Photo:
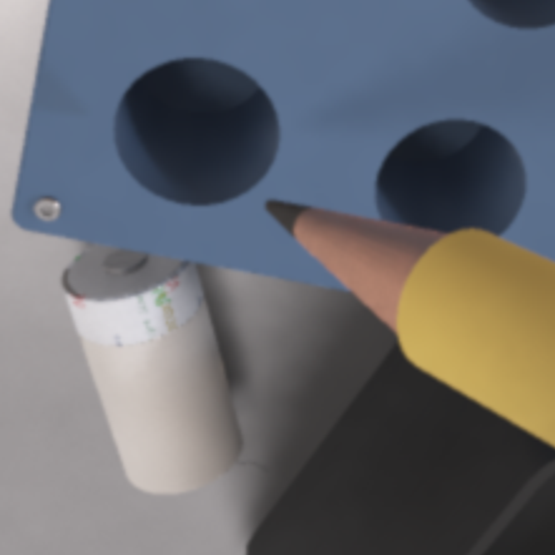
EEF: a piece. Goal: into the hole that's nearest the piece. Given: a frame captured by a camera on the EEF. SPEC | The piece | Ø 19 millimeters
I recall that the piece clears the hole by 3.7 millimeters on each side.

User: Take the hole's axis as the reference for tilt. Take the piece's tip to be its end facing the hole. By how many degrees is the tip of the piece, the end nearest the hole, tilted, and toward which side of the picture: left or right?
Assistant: 31.1° to the left

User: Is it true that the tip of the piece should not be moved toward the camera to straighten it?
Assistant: No

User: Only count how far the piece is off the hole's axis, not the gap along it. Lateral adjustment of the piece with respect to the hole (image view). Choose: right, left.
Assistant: Left

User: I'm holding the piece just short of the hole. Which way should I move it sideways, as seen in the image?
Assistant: Left.

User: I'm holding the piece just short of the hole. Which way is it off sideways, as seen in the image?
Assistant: Right.
